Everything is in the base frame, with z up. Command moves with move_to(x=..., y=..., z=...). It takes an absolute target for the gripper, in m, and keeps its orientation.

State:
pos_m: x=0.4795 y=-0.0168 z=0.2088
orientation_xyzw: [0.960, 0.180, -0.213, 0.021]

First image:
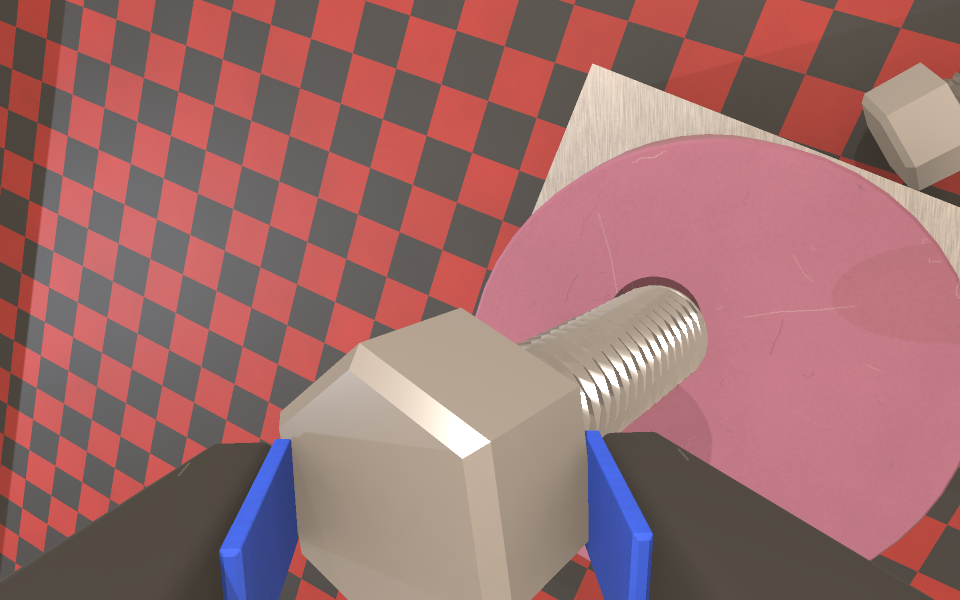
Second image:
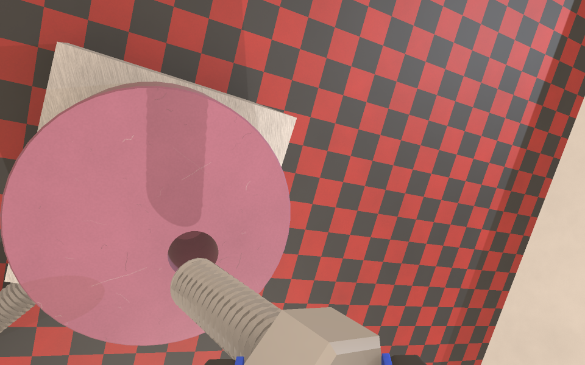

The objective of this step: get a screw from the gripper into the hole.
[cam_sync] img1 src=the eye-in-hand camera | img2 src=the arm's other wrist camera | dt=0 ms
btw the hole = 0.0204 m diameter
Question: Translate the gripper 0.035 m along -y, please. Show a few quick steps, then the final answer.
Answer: Now at x=0.4795 y=-0.0168 z=0.2088
Move by x=0.0000 y=-0.0350 z=0.0000
x: 0.4795 + 0.0000 = 0.4795
y: -0.0168 - 0.0350 = -0.0518
z: 0.2088 + 0.0000 = 0.2088
Final answer: move_to(x=0.4795, y=-0.0518, z=0.2088)
